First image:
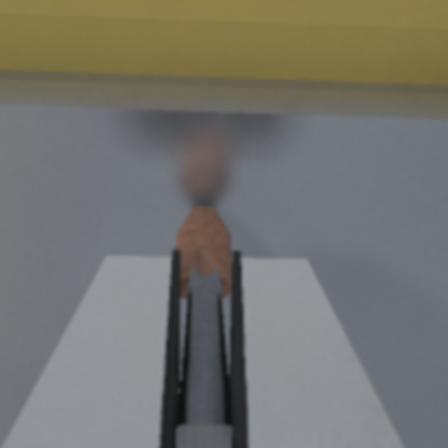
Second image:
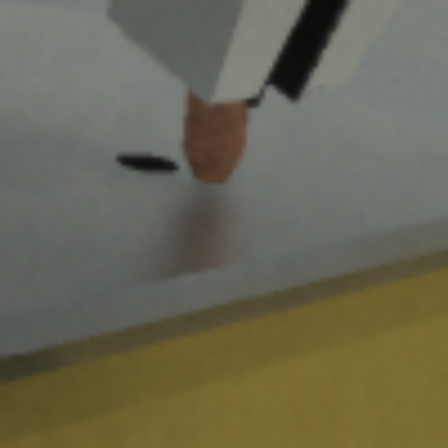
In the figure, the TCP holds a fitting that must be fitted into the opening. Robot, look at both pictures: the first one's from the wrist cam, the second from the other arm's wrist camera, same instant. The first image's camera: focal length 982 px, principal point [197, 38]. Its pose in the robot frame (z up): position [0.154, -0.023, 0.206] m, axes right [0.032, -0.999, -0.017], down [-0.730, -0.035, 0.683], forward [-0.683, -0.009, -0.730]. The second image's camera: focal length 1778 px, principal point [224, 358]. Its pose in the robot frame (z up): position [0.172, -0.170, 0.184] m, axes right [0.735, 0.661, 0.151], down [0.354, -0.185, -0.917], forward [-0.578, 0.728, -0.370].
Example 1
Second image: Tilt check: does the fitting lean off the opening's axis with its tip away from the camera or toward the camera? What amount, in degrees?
Toward, 2°
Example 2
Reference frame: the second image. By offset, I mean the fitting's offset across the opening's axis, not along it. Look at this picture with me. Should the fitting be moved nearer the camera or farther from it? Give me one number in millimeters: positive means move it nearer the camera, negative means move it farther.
-6.2 mm
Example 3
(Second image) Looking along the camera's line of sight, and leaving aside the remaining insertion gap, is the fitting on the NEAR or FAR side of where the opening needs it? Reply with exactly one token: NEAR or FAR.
NEAR
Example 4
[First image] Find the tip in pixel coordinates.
[203, 214]
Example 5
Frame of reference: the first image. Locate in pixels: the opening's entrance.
[201, 250]
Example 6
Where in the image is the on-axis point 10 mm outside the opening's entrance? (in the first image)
[200, 316]
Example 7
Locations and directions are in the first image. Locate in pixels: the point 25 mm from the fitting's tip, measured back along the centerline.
[203, 405]
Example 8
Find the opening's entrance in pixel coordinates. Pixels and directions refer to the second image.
[147, 163]
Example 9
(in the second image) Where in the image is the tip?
[210, 179]
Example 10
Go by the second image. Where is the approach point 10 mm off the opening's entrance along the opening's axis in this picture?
[159, 76]
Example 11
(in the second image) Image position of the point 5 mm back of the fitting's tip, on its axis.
[214, 135]
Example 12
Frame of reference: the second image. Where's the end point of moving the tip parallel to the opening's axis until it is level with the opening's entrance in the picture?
[209, 188]
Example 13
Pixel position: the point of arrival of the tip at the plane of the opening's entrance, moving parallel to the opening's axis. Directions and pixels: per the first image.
[203, 207]
